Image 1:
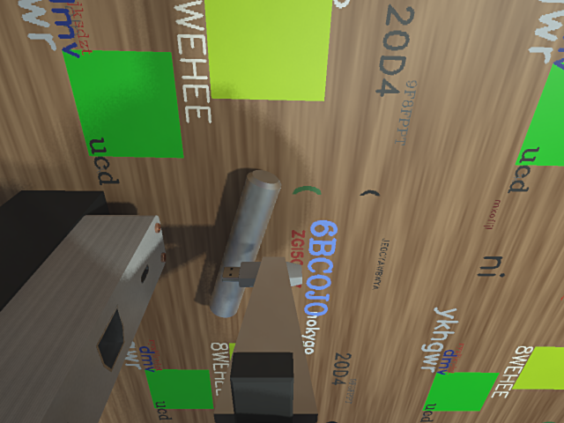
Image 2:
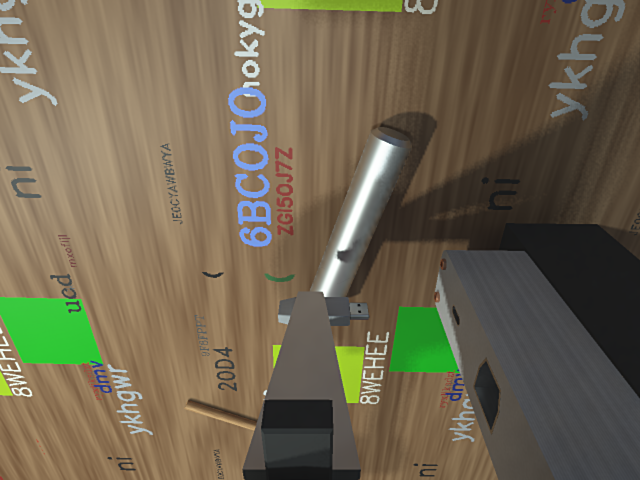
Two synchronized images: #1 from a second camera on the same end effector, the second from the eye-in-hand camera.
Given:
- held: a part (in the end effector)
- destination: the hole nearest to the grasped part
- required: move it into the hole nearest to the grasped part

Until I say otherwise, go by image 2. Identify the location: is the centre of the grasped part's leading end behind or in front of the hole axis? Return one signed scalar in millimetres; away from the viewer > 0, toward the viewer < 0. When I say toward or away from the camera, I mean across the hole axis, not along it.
0

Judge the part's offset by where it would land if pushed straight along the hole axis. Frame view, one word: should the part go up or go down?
down

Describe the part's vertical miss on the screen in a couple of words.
Too far up

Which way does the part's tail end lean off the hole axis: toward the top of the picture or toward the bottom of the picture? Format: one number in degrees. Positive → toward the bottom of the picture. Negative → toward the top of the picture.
+1
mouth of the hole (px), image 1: (144, 273)
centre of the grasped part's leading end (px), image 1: (223, 274)
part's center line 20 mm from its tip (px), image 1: (271, 274)
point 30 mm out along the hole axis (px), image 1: (217, 274)
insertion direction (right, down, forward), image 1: [-1.00, -0.01, -0.01]
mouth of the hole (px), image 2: (455, 315)
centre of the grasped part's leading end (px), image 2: (368, 311)
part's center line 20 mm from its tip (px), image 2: (313, 311)
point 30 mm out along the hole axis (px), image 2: (374, 314)
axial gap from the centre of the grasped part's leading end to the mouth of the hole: 32 mm
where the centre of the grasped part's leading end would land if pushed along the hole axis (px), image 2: (455, 312)
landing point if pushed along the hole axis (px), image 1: (145, 273)

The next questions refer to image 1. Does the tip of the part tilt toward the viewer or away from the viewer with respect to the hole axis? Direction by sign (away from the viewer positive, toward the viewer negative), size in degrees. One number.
+1

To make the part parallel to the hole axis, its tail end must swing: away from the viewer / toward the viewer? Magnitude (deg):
1 deg away
